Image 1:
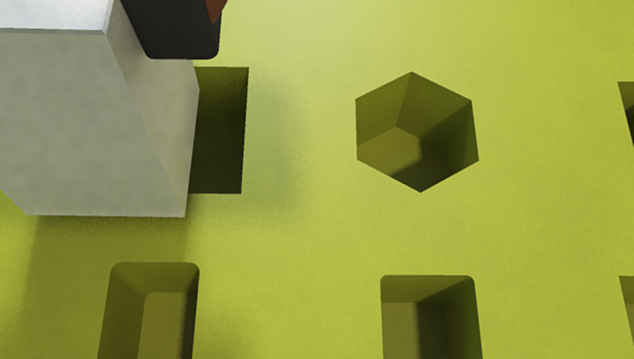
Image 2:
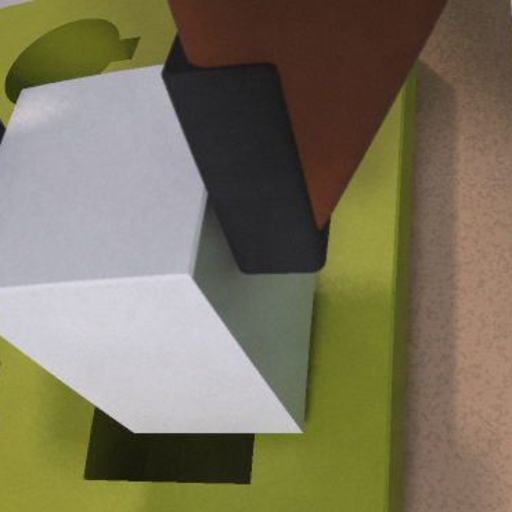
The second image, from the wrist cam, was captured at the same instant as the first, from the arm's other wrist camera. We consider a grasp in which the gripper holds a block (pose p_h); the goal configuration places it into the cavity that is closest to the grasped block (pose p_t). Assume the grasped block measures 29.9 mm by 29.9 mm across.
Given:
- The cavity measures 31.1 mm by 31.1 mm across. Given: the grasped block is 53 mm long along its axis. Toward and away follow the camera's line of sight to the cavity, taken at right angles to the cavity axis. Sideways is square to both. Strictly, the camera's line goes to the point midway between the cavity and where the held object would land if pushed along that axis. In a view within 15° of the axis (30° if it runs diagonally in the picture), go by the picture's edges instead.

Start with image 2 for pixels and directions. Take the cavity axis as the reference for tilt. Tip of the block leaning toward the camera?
No

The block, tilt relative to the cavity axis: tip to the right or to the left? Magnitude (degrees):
Right, 2.8 degrees

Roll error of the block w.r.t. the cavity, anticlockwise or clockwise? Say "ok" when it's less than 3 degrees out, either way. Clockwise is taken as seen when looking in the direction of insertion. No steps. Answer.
ok
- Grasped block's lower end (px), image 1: (119, 149)
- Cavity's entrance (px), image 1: (172, 126)
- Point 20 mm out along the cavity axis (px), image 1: (149, 73)
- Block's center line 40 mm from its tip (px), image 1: (42, 9)
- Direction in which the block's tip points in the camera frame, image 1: [-0.04, 0.46, 0.89]
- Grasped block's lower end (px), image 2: (225, 349)
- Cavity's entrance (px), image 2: (174, 395)
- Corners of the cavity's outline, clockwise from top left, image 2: (111, 319), (268, 314), (250, 484), (83, 479)
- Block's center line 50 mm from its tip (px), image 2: (99, 179)
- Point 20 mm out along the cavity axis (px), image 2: (130, 345)
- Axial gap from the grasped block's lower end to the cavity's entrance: 3.2 mm
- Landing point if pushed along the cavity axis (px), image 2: (230, 357)
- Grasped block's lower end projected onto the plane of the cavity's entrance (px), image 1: (123, 156)

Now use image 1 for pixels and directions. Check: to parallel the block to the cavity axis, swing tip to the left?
No

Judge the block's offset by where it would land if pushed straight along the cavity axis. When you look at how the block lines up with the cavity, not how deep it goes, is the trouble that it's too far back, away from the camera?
No
